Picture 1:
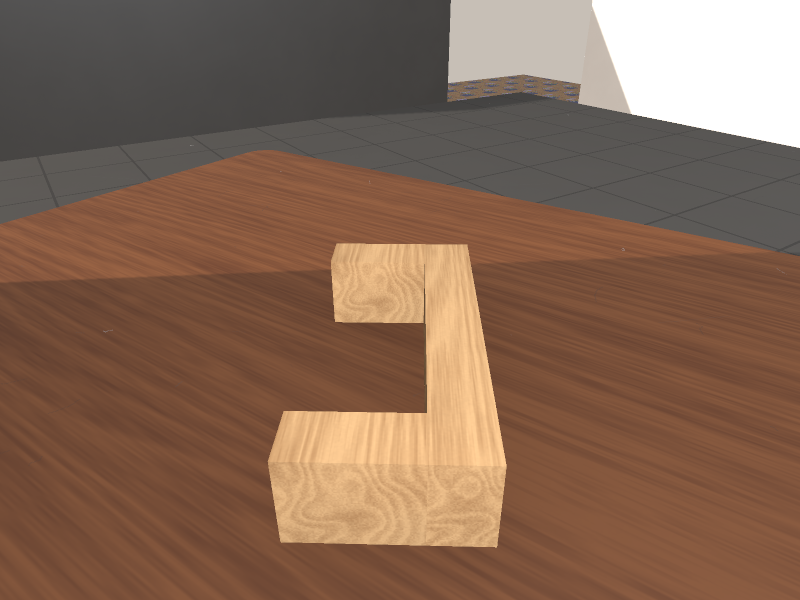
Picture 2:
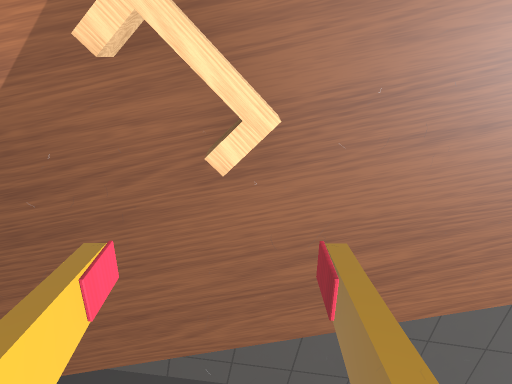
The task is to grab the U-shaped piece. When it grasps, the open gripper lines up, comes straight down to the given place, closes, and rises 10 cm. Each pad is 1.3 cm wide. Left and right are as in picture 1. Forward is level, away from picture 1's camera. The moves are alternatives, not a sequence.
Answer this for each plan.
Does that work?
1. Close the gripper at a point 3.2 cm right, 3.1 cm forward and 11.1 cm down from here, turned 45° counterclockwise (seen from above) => Yes
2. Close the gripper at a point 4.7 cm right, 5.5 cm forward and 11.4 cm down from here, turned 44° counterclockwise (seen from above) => Yes
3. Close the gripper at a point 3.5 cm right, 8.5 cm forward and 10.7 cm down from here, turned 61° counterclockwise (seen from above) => Yes
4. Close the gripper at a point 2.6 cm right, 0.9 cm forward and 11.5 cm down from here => Yes
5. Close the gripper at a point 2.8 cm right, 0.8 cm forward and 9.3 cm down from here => No
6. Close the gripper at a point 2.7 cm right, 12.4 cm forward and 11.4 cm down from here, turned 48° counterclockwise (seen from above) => No
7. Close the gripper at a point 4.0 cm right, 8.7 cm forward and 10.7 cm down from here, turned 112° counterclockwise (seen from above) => No
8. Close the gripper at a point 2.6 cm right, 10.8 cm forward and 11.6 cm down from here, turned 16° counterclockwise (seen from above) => No
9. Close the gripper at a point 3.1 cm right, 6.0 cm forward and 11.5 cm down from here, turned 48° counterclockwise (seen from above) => Yes
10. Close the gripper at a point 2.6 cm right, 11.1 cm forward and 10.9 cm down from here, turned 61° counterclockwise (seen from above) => No
